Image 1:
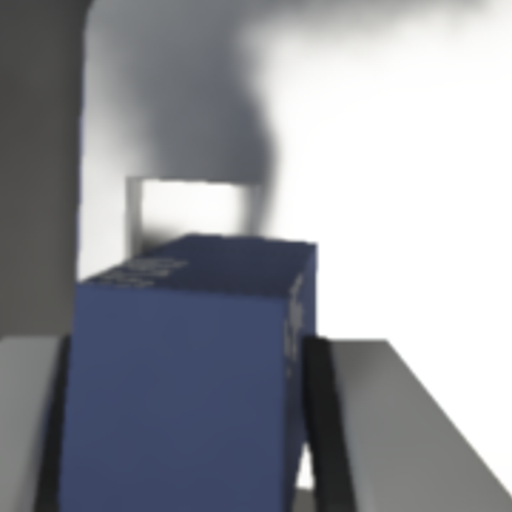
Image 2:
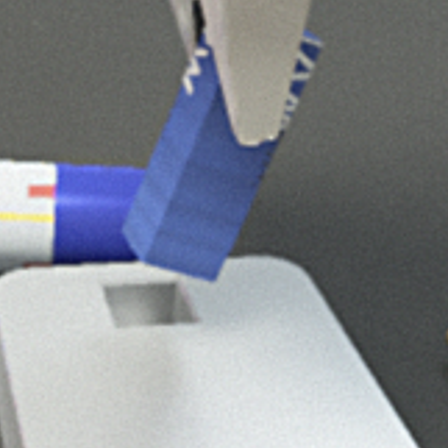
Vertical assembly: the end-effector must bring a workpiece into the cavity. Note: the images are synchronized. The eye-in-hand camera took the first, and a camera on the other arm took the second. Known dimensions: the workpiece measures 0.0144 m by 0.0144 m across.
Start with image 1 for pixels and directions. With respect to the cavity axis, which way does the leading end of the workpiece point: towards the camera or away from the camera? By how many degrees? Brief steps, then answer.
If it were straight, the workpiece would be seen about 28° from end-on
It's seen about 10° from end-on
Its back end leans 28 - 10 = 18° towards the camera, so its leading end points away from the camera
=> away, 18°
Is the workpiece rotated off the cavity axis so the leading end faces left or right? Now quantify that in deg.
right, 8°
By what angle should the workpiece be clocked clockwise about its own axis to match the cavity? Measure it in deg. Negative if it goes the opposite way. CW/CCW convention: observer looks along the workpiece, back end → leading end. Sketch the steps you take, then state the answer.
Across its leading end, its midline runs from (187, 302) to (319, 312)
Matched to the cavity, that would run from (187, 300) to (319, 314)
So it's rolled about 1° counterclockwise
=> 1
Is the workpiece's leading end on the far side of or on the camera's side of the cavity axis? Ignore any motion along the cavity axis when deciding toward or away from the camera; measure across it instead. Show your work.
Image 1: leading end at (252, 307), cavity at (190, 246)
Image 2: leading end at (167, 257), cavity at (148, 301)
Let g be the gap along the axis, d the offset away from image 1's camera, and s the offset to the right in image 1
s ≈ 7.8 mm
In image 1 it looks 4.7 mm out along the axis: 0.42 g + 0.9 d - 0.06 s = 4.7
In image 2 it looks 8.2 mm out along the axis: 0.84 g - 0.11 d - 0.53 s = 8.2
Solving: g = 14.5 mm, d = -1.0 mm
=> camera's side
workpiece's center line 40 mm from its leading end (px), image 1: (187, 393)
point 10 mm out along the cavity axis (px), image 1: (183, 286)
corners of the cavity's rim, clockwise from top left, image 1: (131, 182), (254, 189), (250, 311), (127, 303)
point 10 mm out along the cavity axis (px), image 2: (152, 256)
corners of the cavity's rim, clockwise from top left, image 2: (101, 282), (177, 278), (197, 321), (117, 325)
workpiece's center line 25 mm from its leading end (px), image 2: (222, 130)
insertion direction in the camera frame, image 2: [-0.06, 0.84, 0.55]
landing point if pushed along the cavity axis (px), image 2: (160, 323)
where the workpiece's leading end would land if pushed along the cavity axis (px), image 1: (254, 246)
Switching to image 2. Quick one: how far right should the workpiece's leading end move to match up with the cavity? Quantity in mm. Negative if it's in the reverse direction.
-2.7
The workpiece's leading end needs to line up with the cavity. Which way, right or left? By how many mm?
left, 2.7 mm
